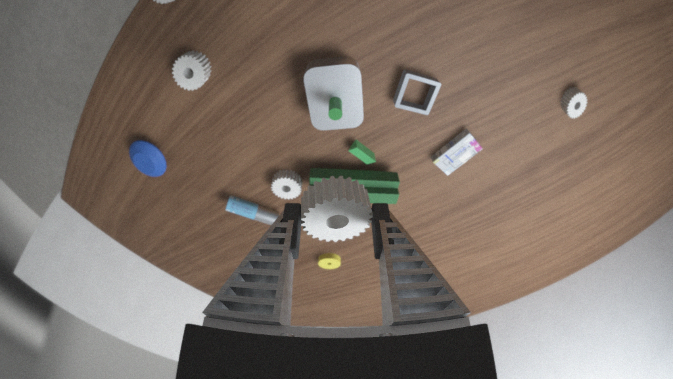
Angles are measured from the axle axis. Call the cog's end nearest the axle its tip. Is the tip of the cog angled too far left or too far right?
Too far left
